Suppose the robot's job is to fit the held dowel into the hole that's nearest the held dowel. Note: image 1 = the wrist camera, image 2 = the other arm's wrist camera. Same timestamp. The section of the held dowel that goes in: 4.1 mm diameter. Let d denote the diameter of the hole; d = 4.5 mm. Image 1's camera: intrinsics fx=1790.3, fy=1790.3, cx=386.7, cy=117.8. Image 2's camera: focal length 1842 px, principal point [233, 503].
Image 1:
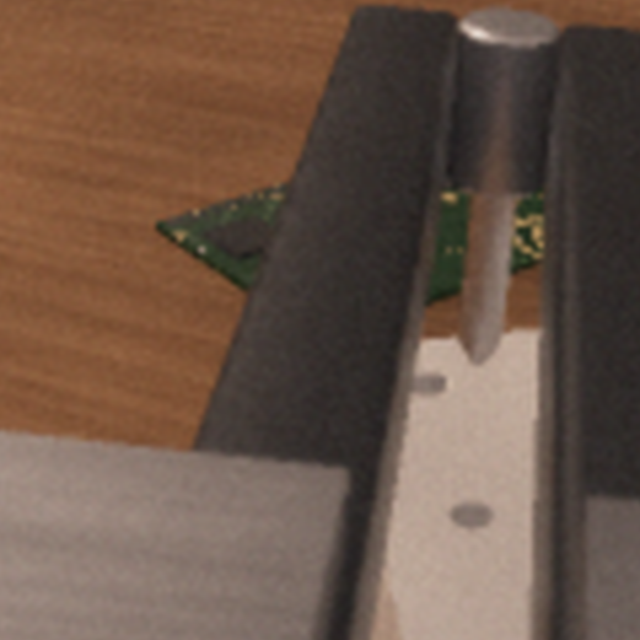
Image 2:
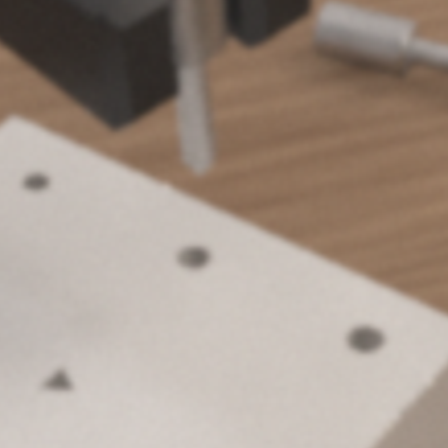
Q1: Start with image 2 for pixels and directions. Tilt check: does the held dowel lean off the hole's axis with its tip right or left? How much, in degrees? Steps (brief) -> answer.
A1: Tip at [201, 170]
20 mm back along its center line: [187, 36]
If it were straight, that would be at [198, 27]
The difference has a component of 11.3 px left
At about 9.05 px/mm, that's 11.3 / 9.05 = 1.2 mm
Its rear end leans asin(1.2 / 20) = 3° that way, so its tip points right
Answer: Right, 3 deg
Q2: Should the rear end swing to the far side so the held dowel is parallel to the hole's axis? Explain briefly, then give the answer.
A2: If it were straight, the held dowel would be seen about 51° from end-on
It's seen about 47° from end-on
Its rear end leans 51 - 47 = 4° to the near side, so its tip points to the far side
Answer: Yes
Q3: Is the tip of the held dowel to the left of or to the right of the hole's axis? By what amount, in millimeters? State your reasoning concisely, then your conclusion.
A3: Tip at [201, 170], hole at [194, 257]
Gap along the axis ≈ 15.5 mm
Pushed straight in, it lands at [202, 269]
Its miss has a component of 8.7 px right
Scale that way ≈ 7.96 px/mm
Offset = 8.7 / 7.96 = 1.1 mm
Answer: Right, 1.1 mm
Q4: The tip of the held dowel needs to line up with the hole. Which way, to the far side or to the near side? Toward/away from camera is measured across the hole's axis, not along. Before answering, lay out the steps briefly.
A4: Image 2: tip at [201, 170], hole at [194, 257]
Image 1: tip at [477, 363], hole at [472, 515]
Let g be the gap along the axis, d the offset away from image 2's camera, and s the offset to the right in image 2
s ≈ 1.1 mm
In image 2 it looks 10.2 mm out along the axis: 0.75 g + 0.66 d = 10.2
In image 1 it looks 14.1 mm out along the axis: 0.83 g - 0.42 d + 0.38 s = 14.1
Solving: g = 15.4 mm, d = -2.1 mm
Answer: Far side
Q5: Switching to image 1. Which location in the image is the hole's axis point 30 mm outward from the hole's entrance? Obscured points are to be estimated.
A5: [468, 237]
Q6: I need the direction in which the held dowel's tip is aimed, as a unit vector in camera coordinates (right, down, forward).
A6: [-0.07, 0.93, 0.36]
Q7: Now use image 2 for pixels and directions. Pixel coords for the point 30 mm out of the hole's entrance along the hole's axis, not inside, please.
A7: [189, 57]
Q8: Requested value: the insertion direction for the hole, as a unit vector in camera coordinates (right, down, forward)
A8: [0.00, 0.66, 0.75]
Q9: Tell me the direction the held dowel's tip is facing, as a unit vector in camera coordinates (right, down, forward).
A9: [0.06, 0.60, 0.80]
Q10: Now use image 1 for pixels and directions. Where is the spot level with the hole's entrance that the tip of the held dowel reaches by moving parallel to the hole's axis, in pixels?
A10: [478, 501]
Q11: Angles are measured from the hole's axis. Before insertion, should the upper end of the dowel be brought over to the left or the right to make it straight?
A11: left
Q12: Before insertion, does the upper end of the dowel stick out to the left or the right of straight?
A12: right
